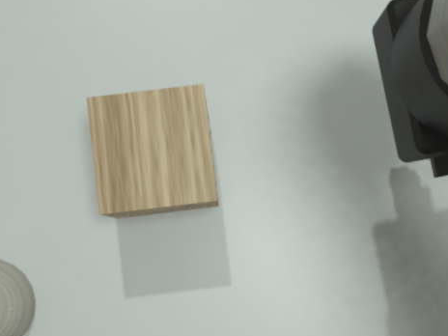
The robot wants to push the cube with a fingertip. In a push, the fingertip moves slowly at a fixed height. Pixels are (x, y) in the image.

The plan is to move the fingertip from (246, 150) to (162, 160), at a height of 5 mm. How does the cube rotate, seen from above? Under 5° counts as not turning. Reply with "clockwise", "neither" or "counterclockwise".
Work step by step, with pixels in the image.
In the image, it goes mostly left.
The center of mass is at (157, 156). Projected to the push's height, it's at (161, 161).
The push's line passes through the center of mass.
Pushing left, through the center of mass, slides it with almost no turn.
Answer: neither
